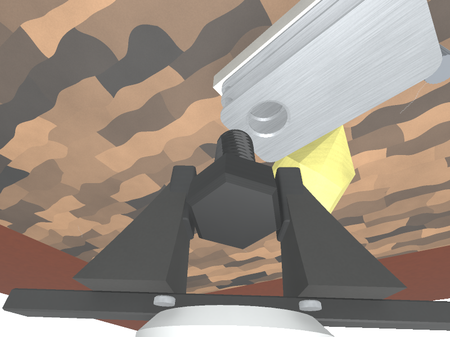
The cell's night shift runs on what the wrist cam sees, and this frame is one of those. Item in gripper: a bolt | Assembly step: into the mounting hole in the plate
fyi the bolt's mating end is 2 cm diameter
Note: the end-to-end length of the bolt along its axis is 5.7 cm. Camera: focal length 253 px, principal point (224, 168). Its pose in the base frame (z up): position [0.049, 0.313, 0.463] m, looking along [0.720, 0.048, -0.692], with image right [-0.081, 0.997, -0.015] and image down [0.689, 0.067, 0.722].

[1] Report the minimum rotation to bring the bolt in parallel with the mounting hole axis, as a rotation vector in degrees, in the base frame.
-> [-2, 15, 0]
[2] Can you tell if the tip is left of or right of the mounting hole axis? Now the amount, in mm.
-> left, 19 mm
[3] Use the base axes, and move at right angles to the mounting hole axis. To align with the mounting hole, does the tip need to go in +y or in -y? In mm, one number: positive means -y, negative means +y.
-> -17
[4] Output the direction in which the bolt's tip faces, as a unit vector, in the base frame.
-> [0.25, 0.04, -0.97]
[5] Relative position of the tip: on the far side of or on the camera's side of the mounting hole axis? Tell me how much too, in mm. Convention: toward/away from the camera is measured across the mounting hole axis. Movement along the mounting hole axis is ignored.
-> far side, 5 mm
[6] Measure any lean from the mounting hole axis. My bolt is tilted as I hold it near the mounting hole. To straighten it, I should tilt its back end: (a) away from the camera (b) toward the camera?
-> a
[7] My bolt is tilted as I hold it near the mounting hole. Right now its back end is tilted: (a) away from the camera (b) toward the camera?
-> b
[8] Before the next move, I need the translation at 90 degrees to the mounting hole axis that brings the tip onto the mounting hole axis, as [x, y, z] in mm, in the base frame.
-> [-9.2, 17.5, 0.0]
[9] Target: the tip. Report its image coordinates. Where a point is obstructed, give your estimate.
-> (235, 145)
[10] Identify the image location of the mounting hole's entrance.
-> (268, 119)
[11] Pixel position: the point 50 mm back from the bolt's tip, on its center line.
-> (235, 204)
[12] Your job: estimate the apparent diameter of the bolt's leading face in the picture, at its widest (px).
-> 33 px
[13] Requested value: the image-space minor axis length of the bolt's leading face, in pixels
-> 30 px
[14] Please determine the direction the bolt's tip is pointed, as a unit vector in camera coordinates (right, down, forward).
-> [0.03, -0.52, 0.85]
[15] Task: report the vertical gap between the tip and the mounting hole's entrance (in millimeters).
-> 13 mm
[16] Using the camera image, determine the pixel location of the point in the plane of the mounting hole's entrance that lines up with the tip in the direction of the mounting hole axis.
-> (234, 130)
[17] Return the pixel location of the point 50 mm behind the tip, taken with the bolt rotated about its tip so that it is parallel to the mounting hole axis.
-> (236, 226)
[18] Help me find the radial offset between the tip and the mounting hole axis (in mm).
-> 20 mm
